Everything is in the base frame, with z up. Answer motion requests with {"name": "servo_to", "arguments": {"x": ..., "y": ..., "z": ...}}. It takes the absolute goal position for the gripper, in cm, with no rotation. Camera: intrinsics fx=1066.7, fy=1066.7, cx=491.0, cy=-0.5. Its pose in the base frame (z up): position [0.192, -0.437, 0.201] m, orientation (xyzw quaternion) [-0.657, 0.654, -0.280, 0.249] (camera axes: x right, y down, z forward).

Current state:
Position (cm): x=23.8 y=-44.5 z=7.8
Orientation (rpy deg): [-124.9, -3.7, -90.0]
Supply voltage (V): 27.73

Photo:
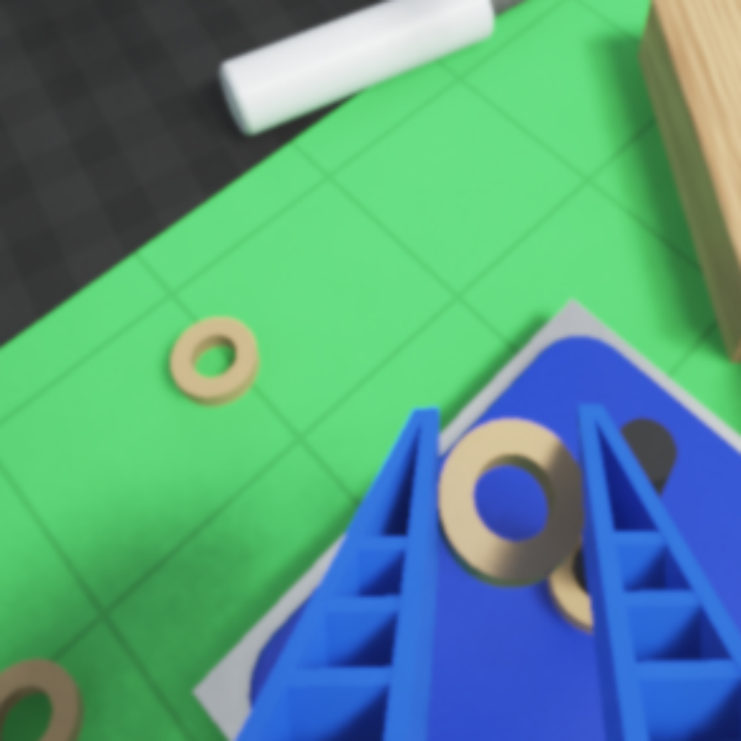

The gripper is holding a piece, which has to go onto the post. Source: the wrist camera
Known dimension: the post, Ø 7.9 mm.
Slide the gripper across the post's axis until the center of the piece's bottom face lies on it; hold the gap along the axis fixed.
{"name": "servo_to", "arguments": {"x": 24.9, "y": -46.3, "z": 7.8}}
